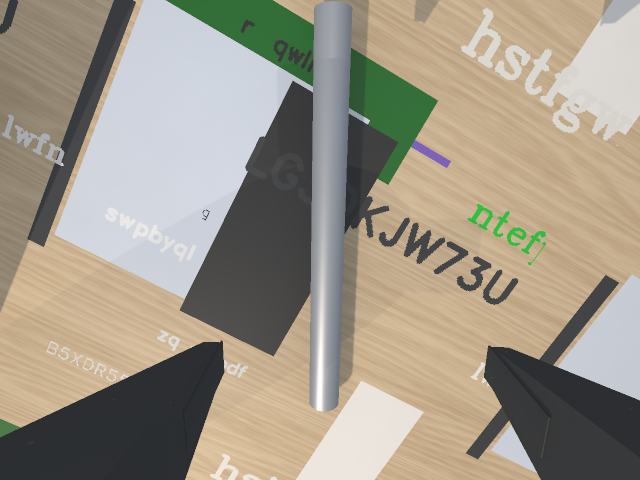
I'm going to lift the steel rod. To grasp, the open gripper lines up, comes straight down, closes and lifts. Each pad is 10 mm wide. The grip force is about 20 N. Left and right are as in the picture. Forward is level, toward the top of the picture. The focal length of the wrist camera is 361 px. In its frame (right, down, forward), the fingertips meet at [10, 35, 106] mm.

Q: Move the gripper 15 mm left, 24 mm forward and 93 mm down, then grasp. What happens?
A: It's held firmly, and lifts cleanly.

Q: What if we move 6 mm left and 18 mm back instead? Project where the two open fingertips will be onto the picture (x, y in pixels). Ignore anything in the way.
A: [208, 408] and [459, 413]

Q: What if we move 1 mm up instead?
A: [223, 357] and [486, 362]

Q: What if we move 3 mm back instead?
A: [224, 364] and [484, 369]

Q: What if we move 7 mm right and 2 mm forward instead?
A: [248, 349] and [512, 354]
